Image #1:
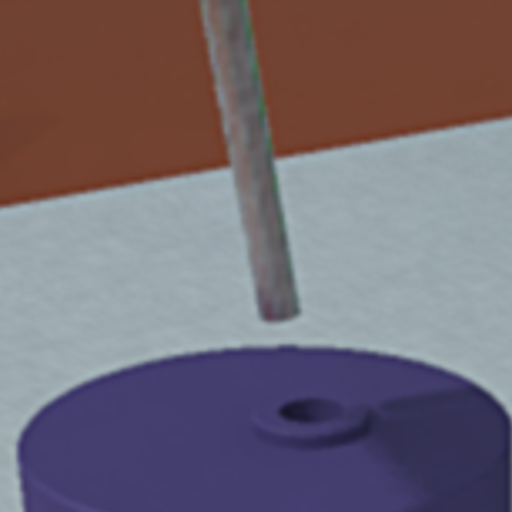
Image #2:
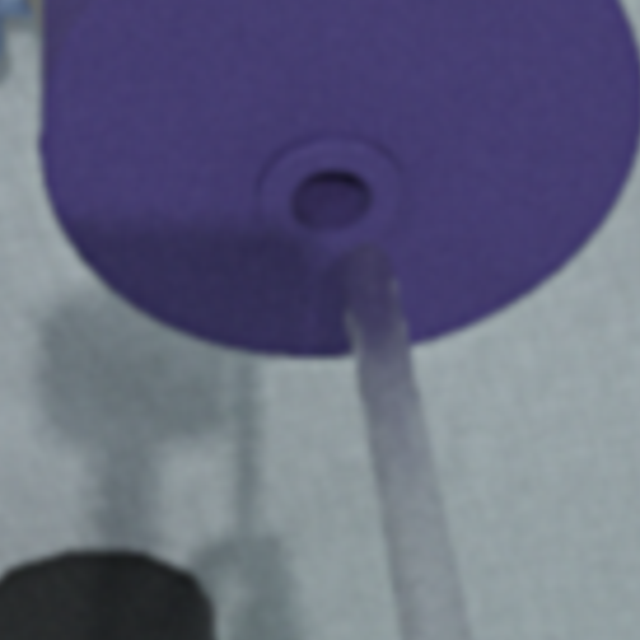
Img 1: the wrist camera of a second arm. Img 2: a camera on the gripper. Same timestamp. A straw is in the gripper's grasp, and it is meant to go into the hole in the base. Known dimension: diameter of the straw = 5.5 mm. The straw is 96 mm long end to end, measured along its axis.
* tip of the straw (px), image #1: (280, 314)
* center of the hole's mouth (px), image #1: (311, 410)
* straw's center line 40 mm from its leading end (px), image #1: (226, 17)
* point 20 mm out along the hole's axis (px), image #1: (306, 270)
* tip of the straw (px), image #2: (364, 265)
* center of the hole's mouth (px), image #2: (331, 201)
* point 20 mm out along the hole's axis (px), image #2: (353, 331)
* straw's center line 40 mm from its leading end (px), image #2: (419, 546)
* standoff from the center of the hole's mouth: 13.8 mm
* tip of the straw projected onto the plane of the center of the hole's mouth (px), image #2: (348, 178)
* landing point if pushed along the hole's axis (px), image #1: (284, 410)

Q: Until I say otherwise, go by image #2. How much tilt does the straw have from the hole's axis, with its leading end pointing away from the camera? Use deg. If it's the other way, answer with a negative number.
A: 8

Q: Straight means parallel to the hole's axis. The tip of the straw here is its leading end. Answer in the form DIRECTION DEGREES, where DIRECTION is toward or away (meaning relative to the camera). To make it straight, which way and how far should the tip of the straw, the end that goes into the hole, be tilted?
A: toward 8

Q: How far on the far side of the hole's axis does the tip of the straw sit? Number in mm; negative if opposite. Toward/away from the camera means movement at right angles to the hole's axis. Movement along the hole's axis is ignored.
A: -2.9

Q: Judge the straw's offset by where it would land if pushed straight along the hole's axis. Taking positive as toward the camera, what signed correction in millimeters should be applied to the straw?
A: -2.9 mm

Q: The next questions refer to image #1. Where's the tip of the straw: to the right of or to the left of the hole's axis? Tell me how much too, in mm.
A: left, 3.6 mm

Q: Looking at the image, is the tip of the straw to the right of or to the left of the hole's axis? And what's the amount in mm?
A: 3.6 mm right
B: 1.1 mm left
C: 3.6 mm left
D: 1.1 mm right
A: C

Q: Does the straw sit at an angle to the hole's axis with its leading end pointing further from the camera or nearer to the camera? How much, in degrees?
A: further, 4°

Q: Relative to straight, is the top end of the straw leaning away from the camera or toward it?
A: It leans 4 degrees toward the camera.
